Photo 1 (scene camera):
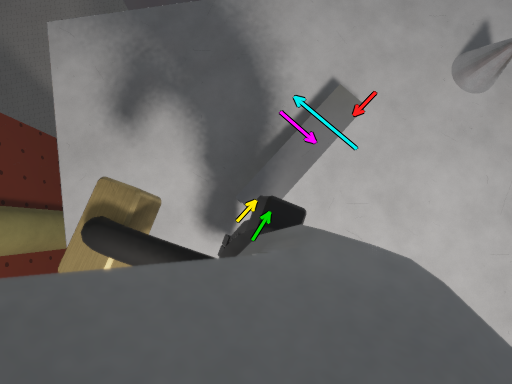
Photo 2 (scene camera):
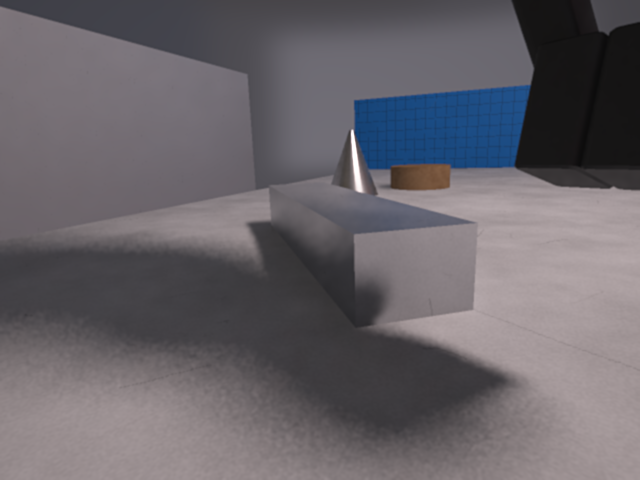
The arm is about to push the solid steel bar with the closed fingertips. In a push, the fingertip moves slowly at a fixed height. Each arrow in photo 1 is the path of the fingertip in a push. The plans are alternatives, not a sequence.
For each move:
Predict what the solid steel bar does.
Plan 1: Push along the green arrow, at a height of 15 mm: It slides along with almost no turn.
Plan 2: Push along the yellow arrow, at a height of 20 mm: It slides along with almost no turn.
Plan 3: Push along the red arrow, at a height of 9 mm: It slides along with almost no turn.
